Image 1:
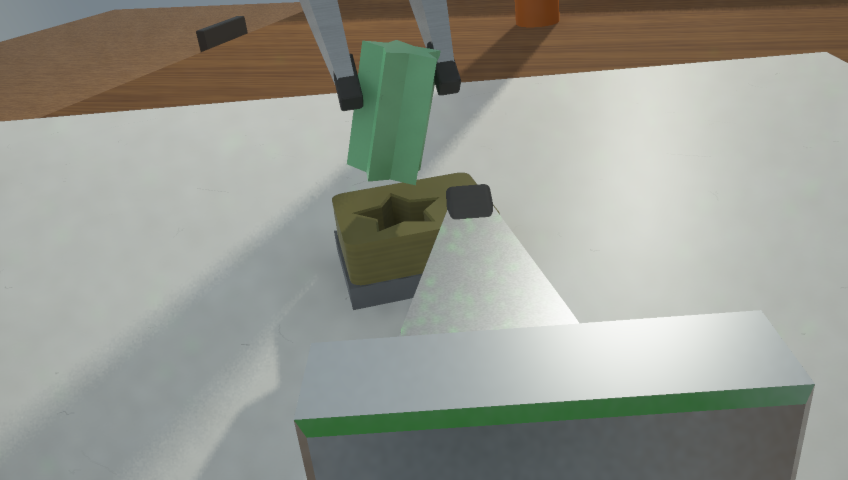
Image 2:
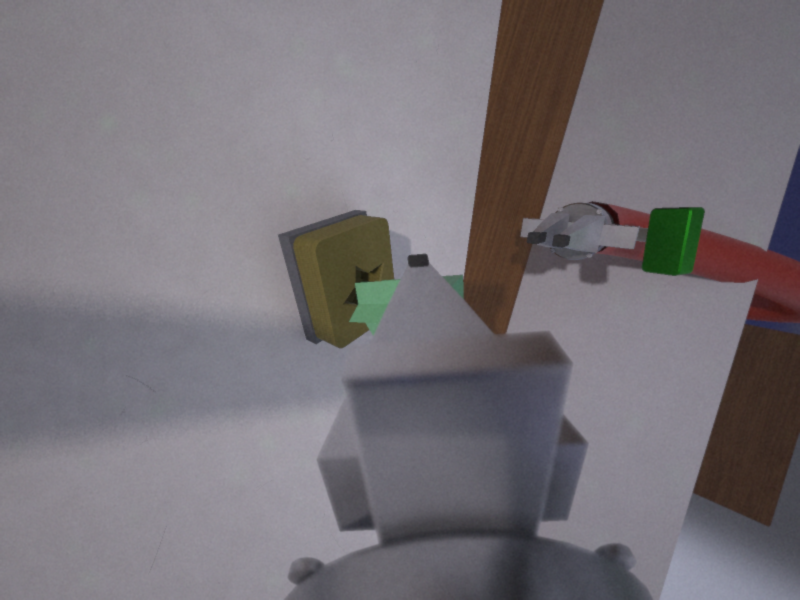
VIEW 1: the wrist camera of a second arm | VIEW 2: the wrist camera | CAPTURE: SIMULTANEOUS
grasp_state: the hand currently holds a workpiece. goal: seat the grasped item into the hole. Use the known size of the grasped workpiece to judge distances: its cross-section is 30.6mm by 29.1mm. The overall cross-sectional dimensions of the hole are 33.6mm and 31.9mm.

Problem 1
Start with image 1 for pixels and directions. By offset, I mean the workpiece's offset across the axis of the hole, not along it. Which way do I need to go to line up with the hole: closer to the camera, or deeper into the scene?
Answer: Closer to the camera.
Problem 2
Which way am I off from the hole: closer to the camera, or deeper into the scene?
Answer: Deeper into the scene.
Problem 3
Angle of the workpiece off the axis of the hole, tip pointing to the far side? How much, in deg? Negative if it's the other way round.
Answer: -1
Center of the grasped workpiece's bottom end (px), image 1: [386, 171]
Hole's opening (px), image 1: [398, 210]
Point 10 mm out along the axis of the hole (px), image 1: [395, 187]
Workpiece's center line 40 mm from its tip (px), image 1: [401, 72]
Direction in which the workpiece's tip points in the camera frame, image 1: [-0.16, 0.90, 0.41]
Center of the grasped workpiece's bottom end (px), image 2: [371, 307]
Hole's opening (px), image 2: [368, 290]
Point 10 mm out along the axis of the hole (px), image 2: [381, 294]
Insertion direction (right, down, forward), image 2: [-0.78, -0.23, 0.59]
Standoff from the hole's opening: 12.9 mm
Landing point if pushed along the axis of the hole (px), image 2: [354, 301]
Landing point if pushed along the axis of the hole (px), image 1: [389, 200]
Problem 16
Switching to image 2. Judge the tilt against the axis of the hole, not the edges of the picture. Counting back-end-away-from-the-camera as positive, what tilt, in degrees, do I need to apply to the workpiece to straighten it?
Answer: 9 degrees
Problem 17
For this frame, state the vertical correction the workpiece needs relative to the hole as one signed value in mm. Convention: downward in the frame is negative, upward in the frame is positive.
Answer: +7.9 mm
